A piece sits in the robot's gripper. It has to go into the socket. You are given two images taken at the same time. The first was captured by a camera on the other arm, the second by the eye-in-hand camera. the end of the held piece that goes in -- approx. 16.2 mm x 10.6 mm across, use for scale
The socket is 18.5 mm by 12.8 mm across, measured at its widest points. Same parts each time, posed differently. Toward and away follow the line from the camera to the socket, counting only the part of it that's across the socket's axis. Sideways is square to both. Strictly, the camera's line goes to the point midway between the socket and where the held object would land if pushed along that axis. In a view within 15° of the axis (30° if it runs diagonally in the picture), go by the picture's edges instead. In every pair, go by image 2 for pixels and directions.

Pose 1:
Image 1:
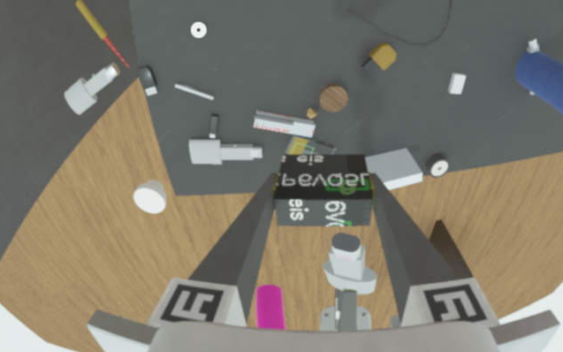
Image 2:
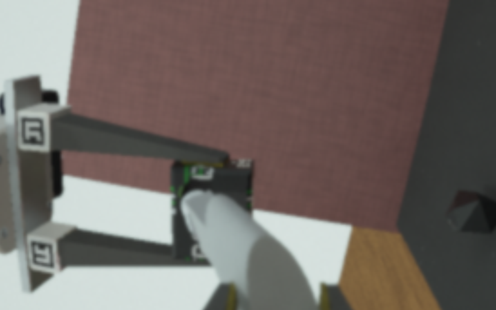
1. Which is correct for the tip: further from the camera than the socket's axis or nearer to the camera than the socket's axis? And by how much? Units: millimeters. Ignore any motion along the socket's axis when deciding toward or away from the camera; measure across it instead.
Nearer, 6.6 mm

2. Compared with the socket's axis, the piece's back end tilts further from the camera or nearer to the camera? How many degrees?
Nearer, 12°

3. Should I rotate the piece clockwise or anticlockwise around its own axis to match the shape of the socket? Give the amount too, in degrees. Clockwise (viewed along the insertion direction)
Clockwise, 19°
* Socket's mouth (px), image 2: (199, 203)
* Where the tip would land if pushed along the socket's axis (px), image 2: (207, 189)
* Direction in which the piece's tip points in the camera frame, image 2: [-0.31, -0.14, 0.94]

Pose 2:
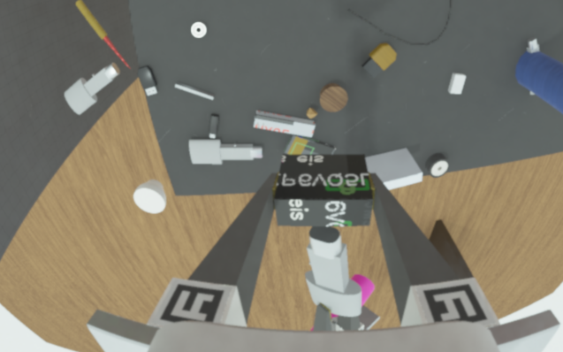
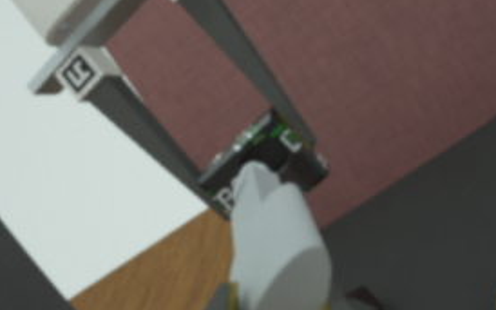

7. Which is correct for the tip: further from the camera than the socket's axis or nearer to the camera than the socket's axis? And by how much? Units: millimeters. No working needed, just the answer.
Further, 4.6 mm

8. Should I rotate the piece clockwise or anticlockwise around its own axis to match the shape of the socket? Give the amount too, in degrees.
Clockwise, 23°
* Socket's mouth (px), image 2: (264, 161)
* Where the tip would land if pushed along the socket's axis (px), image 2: (254, 170)
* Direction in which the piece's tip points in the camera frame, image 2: [-0.11, -0.26, 0.96]

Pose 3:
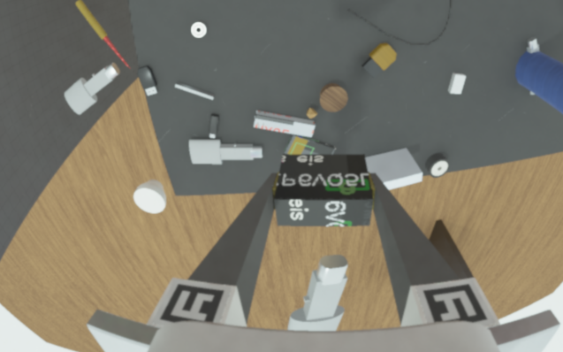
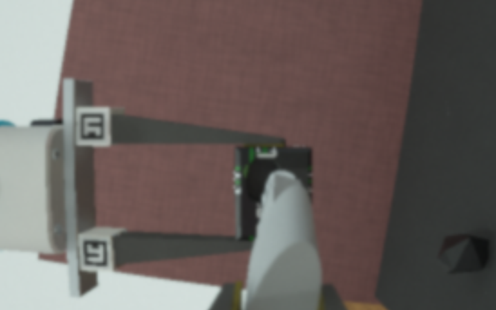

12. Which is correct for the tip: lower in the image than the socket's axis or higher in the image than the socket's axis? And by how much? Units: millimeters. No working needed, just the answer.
0.0 mm

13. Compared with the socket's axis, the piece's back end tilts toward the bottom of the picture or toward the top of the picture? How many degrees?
Down, 10°

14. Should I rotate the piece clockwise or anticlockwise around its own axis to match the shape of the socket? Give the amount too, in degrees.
Anticlockwise, 16°
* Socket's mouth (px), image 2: (263, 180)
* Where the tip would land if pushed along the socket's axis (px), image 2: (269, 180)
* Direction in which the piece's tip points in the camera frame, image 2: [0.00, -0.22, 0.97]

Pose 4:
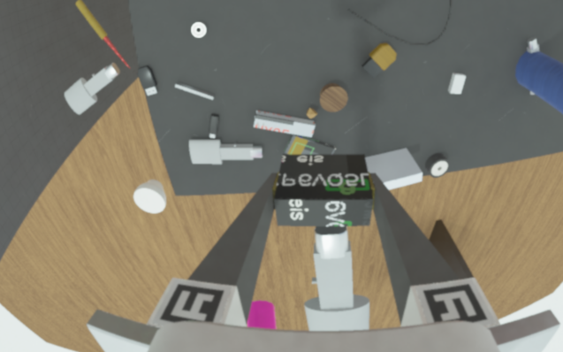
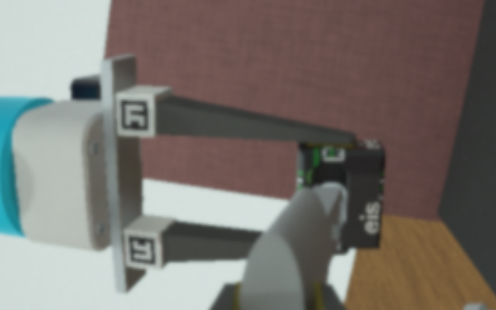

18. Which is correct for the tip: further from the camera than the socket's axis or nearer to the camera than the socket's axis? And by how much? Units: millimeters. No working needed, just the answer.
Further, 2.3 mm

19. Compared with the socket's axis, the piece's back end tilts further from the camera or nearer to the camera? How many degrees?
Nearer, 7°

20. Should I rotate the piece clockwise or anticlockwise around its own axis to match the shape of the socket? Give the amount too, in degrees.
0°
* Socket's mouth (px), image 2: (329, 187)
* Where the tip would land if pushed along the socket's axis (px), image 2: (329, 193)
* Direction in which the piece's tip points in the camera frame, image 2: [0.21, -0.17, 0.96]

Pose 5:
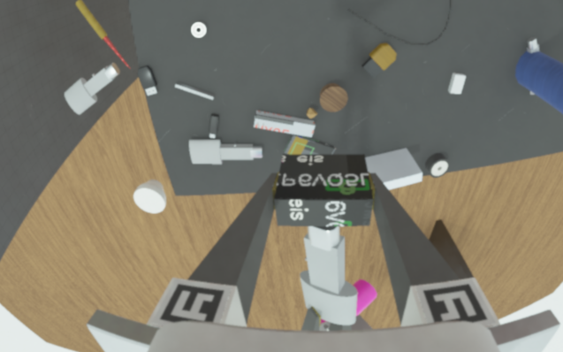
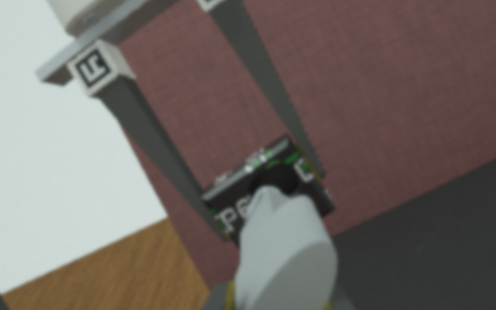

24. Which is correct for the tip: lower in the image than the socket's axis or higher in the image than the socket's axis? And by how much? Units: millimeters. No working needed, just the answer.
Lower, 5.3 mm

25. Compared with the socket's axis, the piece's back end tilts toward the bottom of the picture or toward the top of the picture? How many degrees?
Up, 2°

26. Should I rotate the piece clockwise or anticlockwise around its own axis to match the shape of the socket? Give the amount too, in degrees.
Clockwise, 26°
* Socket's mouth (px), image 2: (274, 186)
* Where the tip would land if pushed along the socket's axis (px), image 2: (264, 200)
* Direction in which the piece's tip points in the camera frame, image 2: [-0.06, -0.16, 0.99]

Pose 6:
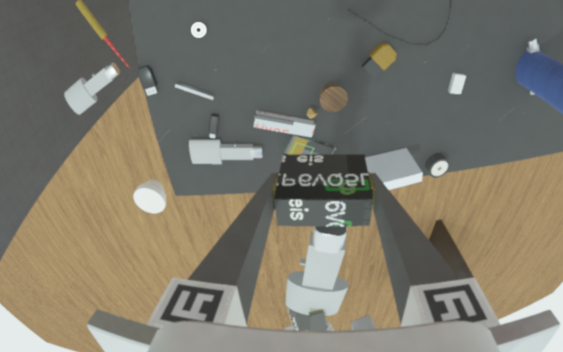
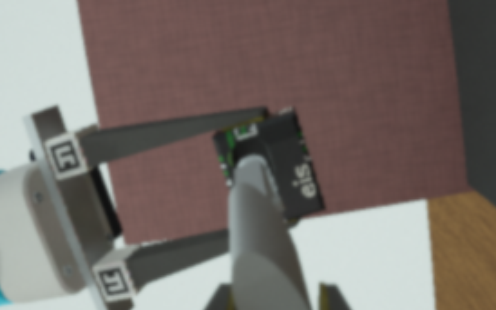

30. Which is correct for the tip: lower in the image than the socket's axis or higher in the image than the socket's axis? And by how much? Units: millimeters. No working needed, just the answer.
Lower, 1.8 mm

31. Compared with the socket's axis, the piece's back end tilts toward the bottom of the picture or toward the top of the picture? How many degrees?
Down, 6°

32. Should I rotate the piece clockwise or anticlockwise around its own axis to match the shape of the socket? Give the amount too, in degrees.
Clockwise, 5°
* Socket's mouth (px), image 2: (253, 164)
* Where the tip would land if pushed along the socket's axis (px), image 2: (257, 168)
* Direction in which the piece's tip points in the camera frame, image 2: [-0.09, -0.29, 0.95]
